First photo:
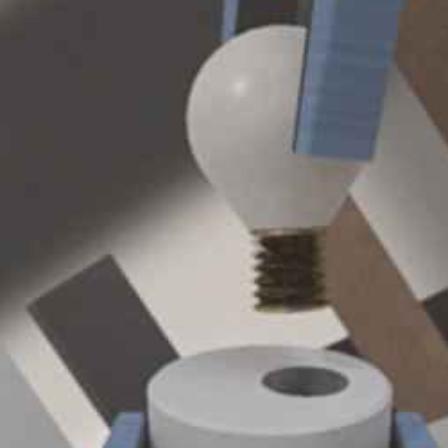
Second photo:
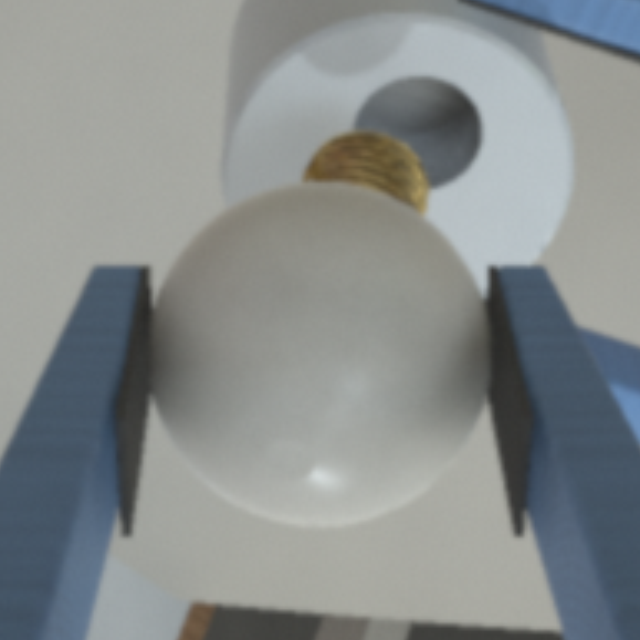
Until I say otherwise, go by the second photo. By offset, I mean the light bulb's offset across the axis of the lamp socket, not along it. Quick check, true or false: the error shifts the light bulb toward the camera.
True
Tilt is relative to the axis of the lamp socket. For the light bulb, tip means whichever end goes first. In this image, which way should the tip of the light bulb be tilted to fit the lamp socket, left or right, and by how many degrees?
Left, 10 degrees
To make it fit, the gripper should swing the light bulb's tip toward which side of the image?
Left
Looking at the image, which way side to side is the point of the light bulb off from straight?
Right
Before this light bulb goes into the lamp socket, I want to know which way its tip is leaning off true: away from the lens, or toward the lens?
Away from the lens
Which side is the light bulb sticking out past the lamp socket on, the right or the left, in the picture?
left
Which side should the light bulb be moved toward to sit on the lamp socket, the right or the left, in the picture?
right
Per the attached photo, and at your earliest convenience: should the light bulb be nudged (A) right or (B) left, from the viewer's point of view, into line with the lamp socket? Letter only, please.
A
